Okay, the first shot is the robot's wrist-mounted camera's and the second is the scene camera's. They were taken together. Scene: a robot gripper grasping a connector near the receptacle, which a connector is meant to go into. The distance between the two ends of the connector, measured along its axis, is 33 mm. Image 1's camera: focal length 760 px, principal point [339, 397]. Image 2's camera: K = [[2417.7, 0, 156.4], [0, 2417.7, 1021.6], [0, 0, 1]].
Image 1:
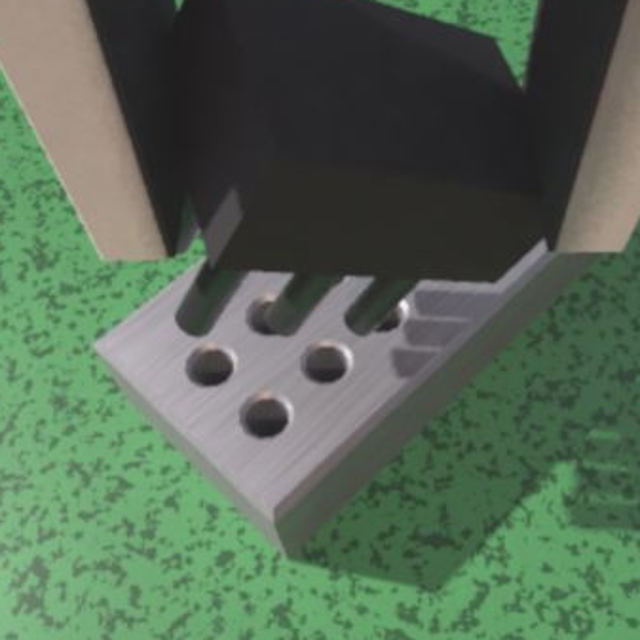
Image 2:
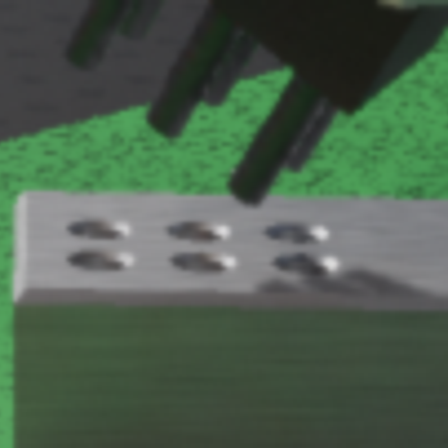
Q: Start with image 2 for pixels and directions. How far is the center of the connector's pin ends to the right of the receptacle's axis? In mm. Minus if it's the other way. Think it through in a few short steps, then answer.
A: Leading end at [185, 108], receptacle at [200, 246]
Gap along the axis ≈ 15.6 mm
Pushed straight in, it lands at [180, 243]
Its miss has a component of 19.7 px to the left
Scale that way ≈ 8.37 px/mm
Offset = 19.7 / 8.37 = 2.4 mm
Final answer: -2.4

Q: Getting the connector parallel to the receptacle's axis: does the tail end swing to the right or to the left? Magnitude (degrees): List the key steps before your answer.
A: Leading end at [185, 108]
10 mm back along its center line: [226, 38]
If it were straight, that would be at [188, 17]
The difference has a component of 38.8 px to the right
At about 8.83 px/mm, that's 38.8 / 8.83 = 4.4 mm
Its tail end leans asin(4.4 / 10) = 26° that way, so its leading end points to the left
Final answer: left, 26°

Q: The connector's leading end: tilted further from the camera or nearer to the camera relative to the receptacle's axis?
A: further

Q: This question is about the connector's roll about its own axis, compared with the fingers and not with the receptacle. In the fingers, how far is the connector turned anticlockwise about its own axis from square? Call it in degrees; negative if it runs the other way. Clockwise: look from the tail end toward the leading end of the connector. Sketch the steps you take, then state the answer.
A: Across its leading end, its midline runs from [94, 32] to [276, 184]
Square in the fingers, that would run from [117, 25] to [254, 193]
So it's rolled about 20° anticlockwise
Final answer: 20

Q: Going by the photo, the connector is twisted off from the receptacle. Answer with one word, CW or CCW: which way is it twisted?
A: CW

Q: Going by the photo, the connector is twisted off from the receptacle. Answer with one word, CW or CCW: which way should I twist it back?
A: CCW

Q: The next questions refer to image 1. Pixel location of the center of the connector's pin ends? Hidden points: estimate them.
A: [269, 282]

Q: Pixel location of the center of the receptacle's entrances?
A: [298, 338]

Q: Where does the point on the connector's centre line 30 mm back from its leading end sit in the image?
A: [389, 110]

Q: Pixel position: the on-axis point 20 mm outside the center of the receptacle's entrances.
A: [282, 255]

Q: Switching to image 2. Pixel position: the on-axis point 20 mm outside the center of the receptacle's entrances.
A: [207, 71]

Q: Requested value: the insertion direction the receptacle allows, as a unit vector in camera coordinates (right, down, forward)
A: [-0.03, 0.82, 0.57]

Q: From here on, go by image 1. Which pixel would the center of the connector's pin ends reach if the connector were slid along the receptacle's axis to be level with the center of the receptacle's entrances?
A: [282, 344]

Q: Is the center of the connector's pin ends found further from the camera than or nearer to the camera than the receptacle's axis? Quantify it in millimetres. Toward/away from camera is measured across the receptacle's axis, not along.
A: nearer, 0.6 mm
